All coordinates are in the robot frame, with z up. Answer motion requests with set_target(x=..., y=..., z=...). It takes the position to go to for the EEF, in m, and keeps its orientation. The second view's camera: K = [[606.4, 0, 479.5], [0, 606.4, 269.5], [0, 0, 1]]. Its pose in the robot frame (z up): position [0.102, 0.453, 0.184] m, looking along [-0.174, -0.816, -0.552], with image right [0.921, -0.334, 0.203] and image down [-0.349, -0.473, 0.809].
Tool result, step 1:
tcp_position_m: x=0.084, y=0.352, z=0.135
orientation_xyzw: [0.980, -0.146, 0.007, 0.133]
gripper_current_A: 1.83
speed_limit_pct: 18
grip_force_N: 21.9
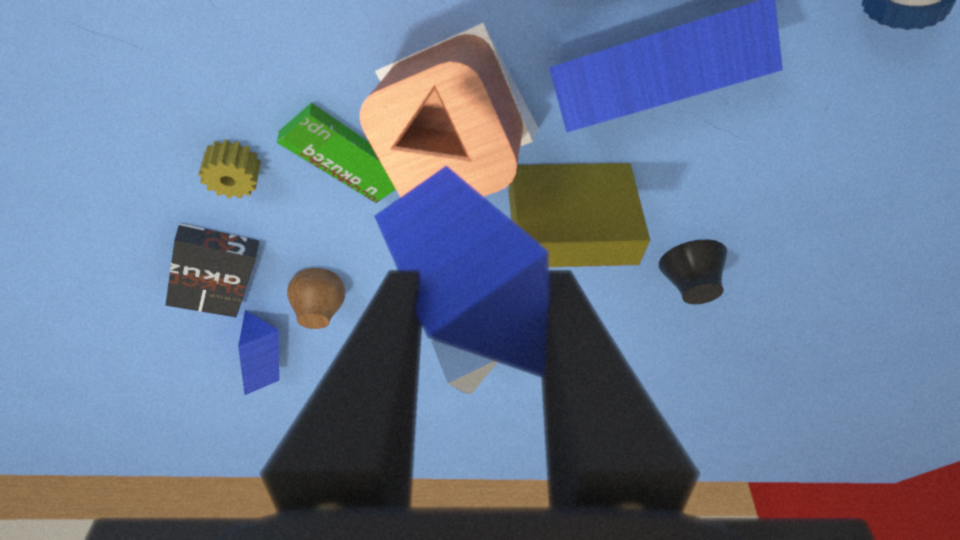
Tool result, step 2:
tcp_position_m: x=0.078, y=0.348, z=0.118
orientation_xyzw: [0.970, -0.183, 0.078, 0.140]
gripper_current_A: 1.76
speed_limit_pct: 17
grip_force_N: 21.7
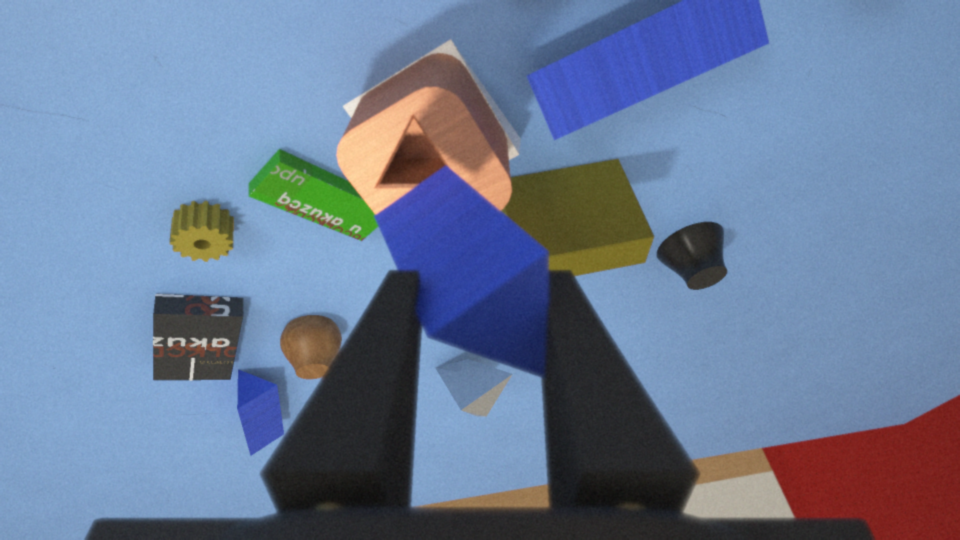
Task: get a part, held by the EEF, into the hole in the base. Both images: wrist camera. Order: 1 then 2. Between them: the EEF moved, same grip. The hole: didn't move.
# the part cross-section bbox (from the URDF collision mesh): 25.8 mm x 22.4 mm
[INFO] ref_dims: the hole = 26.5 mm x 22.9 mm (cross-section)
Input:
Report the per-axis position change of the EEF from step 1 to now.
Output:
x=-0.006, y=-0.004, z=-0.017
